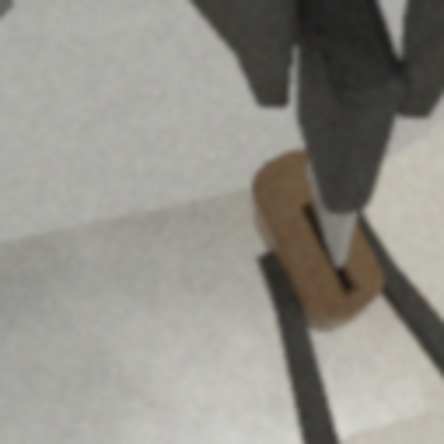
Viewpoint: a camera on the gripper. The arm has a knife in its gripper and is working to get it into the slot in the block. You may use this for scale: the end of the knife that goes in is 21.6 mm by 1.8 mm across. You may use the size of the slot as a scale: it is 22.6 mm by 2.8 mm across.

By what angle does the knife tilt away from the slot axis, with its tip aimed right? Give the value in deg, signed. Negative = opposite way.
1
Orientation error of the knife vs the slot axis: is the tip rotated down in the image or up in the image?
down
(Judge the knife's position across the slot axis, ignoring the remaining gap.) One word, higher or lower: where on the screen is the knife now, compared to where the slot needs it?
higher
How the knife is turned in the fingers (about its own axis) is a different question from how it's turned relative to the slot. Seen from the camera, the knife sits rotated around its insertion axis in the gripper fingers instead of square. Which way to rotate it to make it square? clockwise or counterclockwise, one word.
clockwise
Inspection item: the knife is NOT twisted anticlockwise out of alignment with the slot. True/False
True
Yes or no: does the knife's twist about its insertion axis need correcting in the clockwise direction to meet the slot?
No
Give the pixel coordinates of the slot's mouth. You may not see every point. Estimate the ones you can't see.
(327, 246)
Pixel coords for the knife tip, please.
(324, 225)
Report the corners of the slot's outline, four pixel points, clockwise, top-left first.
(299, 205), (310, 200), (355, 287), (344, 293)
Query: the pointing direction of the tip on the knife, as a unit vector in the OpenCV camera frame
[0.03, 0.29, 0.96]
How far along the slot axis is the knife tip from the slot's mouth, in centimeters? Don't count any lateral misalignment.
Hard to tell when looking along the axis: about 0.00 to 2.40 cm. A look from the side would help.
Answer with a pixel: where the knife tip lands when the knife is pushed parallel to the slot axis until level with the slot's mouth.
(321, 234)
